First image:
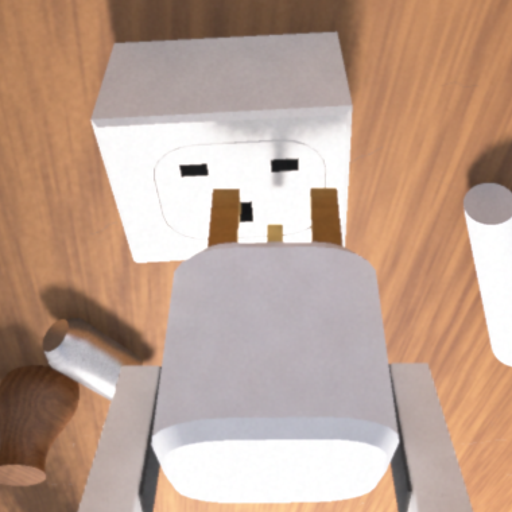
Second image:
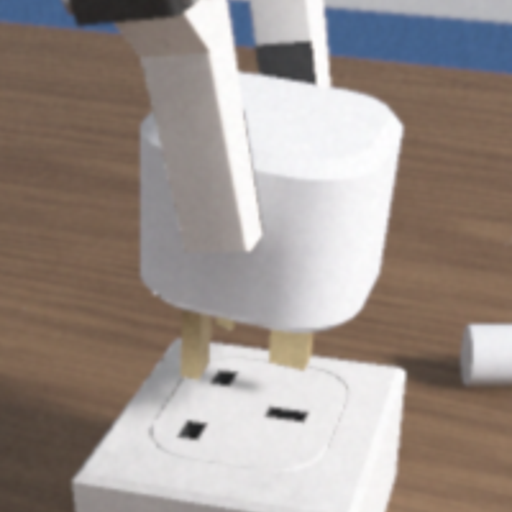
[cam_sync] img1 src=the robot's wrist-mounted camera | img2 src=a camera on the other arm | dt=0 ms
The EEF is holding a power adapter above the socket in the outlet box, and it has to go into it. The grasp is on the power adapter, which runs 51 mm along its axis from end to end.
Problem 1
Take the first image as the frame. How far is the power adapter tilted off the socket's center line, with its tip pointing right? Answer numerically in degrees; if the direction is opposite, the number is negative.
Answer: 2
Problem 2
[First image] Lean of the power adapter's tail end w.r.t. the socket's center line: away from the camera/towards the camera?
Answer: Away
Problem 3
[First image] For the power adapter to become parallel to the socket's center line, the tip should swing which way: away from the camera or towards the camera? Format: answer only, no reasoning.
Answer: Away
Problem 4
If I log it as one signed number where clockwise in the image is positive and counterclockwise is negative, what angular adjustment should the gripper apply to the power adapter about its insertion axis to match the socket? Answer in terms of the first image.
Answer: -2°
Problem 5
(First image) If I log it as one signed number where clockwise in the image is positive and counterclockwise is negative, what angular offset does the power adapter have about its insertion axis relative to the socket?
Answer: 2°
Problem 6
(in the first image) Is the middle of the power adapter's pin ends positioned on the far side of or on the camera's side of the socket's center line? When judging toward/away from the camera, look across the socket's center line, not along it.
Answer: Camera's side
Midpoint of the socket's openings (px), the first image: [242, 193]
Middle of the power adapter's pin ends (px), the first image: [275, 214]
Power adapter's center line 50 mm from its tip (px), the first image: [275, 465]
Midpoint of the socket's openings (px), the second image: [252, 409]
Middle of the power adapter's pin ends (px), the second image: [255, 356]
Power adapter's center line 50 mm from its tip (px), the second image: [274, 120]
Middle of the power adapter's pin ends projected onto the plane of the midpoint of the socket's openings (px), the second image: [255, 389]
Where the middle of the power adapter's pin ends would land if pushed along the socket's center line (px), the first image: [273, 187]
